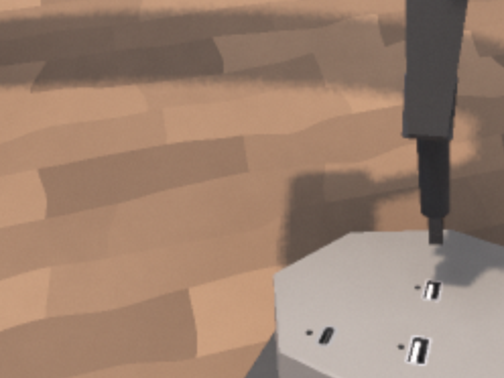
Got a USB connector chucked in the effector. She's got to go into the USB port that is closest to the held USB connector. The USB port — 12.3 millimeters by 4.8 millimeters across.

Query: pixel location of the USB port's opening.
(432, 290)

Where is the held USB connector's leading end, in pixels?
(436, 232)

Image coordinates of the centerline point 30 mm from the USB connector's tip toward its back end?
(434, 157)

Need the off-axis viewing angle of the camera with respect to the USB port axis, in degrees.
59°

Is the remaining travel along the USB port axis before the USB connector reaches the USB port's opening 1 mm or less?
No

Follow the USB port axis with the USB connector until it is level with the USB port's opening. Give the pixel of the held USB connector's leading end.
(429, 289)

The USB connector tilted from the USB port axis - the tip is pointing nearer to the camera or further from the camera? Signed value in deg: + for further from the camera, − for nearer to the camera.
19

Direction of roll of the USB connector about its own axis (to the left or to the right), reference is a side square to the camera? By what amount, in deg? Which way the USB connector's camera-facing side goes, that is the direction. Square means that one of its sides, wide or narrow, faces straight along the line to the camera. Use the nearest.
Left, 3°

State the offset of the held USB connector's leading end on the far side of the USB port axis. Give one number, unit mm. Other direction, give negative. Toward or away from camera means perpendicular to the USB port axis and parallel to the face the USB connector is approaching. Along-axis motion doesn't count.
0.6

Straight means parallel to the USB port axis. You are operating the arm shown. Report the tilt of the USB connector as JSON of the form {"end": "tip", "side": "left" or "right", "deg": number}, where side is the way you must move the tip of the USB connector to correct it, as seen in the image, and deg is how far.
{"end": "tip", "side": "left", "deg": 6}

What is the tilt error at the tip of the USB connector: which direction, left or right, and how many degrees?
Right, 6°
